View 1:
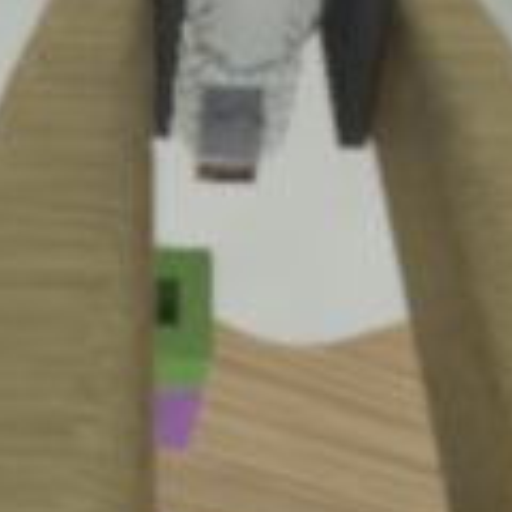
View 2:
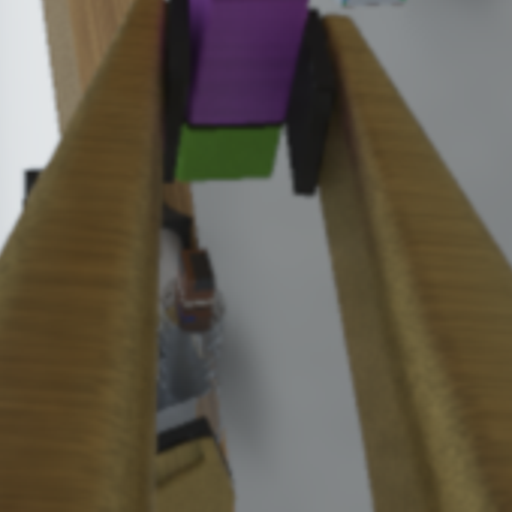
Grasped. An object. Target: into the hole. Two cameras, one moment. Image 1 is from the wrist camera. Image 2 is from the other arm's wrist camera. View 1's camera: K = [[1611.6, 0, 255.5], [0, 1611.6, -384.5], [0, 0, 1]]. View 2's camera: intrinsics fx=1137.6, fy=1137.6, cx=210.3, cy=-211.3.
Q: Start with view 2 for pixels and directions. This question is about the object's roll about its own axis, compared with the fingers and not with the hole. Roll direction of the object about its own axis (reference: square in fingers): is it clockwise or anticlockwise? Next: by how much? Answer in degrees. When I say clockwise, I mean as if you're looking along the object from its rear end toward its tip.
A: 0 degrees
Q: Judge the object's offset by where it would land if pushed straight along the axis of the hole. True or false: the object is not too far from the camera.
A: False
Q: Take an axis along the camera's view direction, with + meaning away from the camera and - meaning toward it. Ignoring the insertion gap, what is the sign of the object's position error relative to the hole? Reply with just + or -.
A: +
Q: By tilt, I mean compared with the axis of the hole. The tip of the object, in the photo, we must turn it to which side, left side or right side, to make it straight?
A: right
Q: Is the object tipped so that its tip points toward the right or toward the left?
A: Its tip points toward the left.
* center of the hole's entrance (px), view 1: (149, 300)
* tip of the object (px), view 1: (224, 163)
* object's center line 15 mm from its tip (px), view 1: (239, 75)
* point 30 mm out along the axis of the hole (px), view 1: (173, 166)
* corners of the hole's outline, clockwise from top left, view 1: (119, 275), (180, 278), (179, 325), (117, 323)
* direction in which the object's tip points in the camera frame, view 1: [-0.10, 0.74, 0.66]
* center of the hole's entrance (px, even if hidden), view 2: (214, 144)
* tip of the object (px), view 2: (197, 264)
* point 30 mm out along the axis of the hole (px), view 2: (181, 318)
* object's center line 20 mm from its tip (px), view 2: (186, 368)
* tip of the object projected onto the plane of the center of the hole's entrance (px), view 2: (225, 115)
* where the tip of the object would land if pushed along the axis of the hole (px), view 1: (198, 277)
